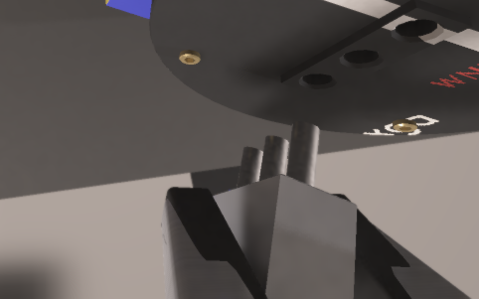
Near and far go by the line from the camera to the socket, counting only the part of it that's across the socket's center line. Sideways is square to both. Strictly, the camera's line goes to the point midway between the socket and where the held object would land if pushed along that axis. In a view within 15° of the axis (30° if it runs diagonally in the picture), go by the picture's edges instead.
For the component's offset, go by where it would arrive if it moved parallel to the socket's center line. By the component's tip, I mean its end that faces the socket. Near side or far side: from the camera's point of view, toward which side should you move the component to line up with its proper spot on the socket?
Near side

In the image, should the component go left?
No

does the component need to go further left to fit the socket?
no

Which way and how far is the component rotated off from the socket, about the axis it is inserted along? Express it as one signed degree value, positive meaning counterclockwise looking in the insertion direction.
+9°

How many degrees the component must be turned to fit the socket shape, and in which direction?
9° clockwise

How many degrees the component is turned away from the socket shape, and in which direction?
9° counterclockwise

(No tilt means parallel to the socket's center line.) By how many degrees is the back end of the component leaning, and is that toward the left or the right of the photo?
10°, toward the left.

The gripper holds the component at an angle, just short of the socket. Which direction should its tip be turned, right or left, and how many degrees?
Left, 10 degrees
